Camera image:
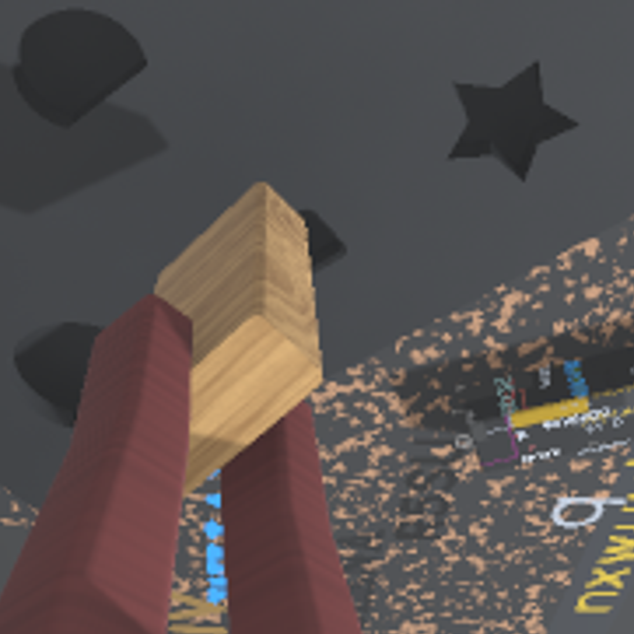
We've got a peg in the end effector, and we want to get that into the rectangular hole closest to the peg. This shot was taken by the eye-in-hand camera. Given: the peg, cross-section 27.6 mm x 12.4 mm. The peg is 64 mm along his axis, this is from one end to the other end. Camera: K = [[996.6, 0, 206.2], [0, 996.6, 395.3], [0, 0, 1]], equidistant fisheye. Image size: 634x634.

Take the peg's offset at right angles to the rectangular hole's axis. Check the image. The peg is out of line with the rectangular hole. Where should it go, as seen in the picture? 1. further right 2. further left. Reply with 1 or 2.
1

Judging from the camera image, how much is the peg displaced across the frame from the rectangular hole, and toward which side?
8.2 mm toward the left

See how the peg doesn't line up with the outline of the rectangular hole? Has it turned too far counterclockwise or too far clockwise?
counterclockwise

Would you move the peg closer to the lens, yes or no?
No

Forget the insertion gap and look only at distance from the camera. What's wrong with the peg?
Too close to the camera.

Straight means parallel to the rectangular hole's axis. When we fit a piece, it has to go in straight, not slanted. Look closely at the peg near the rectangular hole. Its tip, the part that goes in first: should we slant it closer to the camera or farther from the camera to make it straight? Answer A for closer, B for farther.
A

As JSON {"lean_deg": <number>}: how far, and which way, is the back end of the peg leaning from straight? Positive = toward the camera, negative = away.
{"lean_deg": 18.6}

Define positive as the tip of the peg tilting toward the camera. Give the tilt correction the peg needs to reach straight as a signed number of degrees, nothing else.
18.6
